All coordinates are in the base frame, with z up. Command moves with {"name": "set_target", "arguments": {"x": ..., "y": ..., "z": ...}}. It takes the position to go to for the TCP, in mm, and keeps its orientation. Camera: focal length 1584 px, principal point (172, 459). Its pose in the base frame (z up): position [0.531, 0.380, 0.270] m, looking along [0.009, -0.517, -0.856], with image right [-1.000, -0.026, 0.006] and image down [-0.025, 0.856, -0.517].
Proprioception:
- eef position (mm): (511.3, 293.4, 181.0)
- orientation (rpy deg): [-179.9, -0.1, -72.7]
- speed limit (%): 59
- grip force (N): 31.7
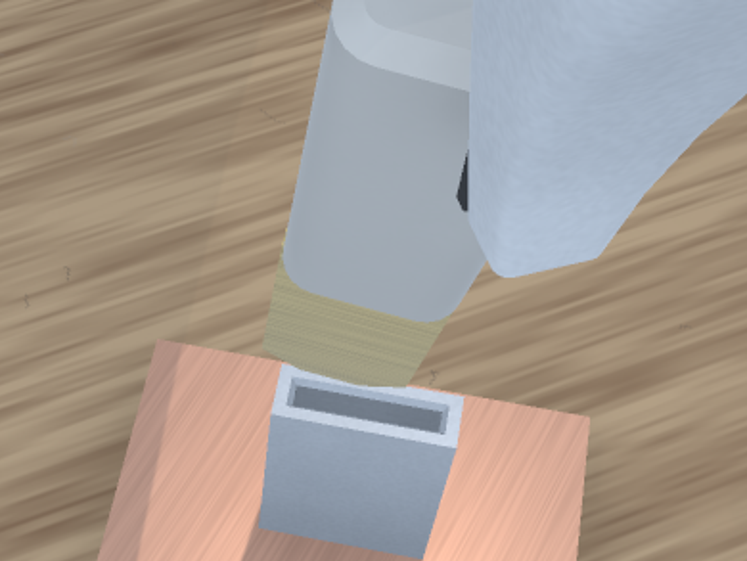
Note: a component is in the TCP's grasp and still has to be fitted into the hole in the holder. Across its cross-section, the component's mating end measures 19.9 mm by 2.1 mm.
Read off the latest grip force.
31.7 N
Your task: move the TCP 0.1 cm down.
{"name": "set_target", "arguments": {"x": 511.3, "y": 293.4, "z": 180.0}}
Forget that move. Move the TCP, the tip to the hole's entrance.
{"name": "set_target", "arguments": {"x": 505.0, "y": 292.3, "z": 171.7}}
